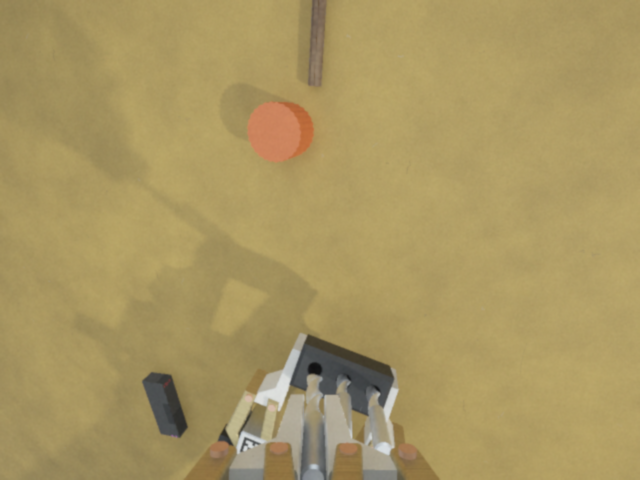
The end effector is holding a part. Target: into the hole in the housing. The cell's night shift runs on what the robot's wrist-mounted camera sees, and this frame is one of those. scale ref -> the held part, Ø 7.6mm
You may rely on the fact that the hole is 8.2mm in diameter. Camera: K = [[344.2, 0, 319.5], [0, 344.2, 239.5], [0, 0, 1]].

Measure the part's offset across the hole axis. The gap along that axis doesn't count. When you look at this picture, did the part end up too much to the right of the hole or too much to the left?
right
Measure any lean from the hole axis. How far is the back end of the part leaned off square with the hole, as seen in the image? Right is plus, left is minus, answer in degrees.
4.8°
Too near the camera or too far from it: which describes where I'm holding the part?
Too near the camera.
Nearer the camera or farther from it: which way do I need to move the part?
Farther from it.
